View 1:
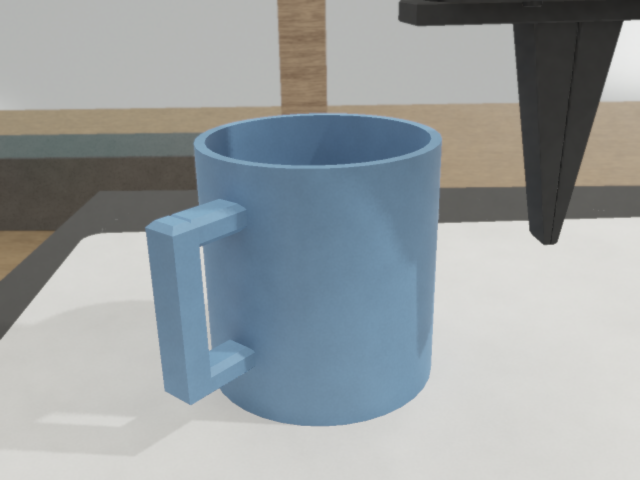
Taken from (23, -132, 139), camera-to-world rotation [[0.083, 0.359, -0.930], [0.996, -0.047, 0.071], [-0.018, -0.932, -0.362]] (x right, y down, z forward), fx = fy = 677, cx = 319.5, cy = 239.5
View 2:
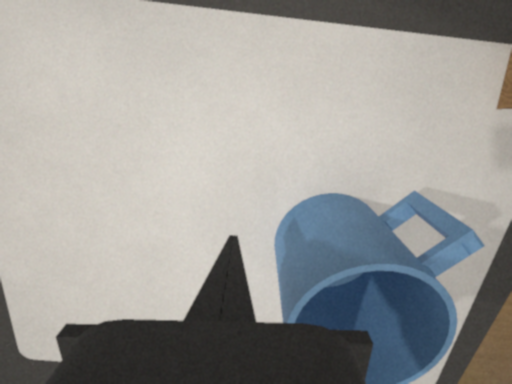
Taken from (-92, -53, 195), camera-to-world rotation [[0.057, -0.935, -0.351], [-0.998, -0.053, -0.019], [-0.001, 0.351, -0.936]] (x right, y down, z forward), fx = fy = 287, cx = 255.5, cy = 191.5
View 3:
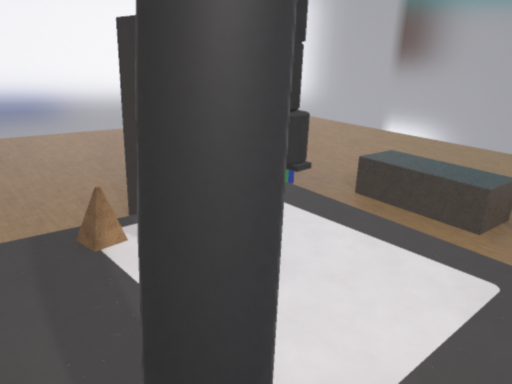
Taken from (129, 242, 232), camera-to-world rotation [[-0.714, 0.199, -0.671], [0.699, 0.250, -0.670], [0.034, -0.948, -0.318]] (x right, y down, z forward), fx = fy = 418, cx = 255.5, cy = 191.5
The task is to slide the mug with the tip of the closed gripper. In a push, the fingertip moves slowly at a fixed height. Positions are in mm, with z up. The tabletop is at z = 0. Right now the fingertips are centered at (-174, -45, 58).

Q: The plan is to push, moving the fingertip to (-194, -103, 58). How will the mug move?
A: It slides along with almost no turn.

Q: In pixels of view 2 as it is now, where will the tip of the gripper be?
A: (333, 279)

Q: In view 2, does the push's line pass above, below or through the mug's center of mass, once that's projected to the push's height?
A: Through it
